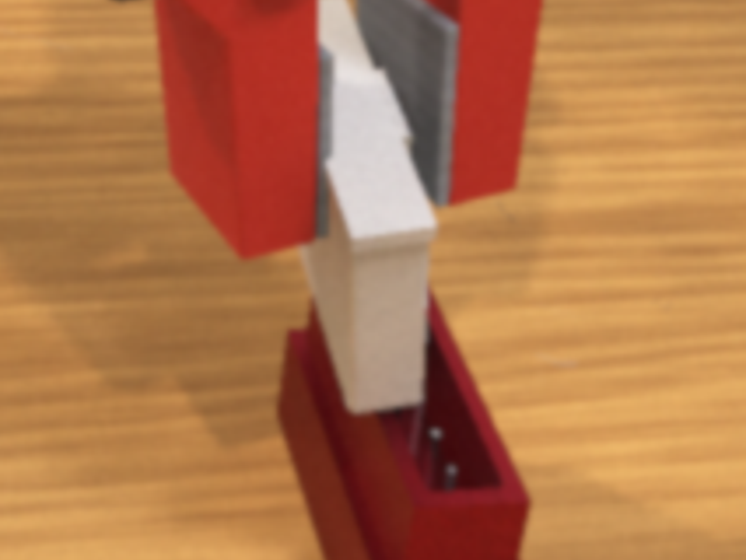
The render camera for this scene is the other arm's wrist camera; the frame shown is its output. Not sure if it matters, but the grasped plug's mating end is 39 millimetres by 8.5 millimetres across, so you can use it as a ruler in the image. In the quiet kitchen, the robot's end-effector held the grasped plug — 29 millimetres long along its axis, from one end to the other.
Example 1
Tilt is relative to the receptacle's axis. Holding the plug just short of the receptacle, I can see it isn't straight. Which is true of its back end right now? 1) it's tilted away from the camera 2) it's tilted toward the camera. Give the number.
2
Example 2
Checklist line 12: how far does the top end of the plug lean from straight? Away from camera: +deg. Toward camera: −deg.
-10°
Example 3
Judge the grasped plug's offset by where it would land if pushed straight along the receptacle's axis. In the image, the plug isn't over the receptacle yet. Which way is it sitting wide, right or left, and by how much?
Left, 9.7 mm
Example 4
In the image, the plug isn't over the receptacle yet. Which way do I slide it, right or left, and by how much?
Right, 9.7 mm
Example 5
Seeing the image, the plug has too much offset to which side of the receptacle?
The left
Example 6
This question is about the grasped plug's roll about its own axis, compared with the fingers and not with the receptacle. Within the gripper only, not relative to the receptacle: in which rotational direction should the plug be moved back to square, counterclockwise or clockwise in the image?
Counterclockwise
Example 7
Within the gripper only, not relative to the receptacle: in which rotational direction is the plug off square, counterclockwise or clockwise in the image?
Clockwise
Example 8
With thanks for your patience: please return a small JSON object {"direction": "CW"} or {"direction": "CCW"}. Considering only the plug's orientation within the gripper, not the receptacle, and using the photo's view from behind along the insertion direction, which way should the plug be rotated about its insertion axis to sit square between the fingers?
{"direction": "CCW"}
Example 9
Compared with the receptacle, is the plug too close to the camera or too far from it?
Too far
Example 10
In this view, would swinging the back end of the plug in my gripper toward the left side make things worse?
Yes
